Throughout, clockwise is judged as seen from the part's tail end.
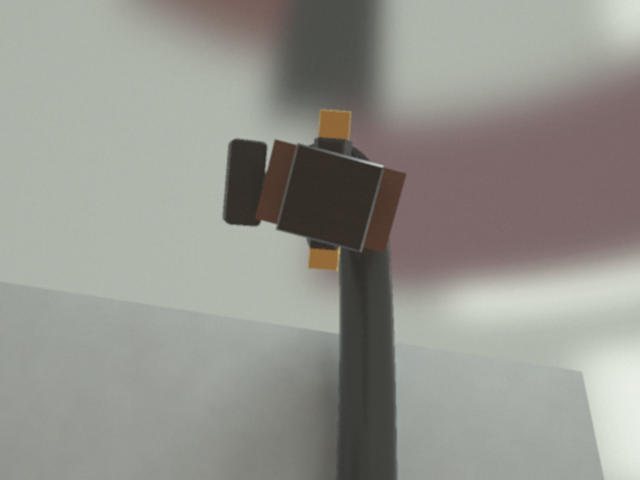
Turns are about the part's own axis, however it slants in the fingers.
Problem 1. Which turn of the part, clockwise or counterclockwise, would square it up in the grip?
Clockwise

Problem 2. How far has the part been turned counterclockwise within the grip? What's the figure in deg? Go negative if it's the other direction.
10.0
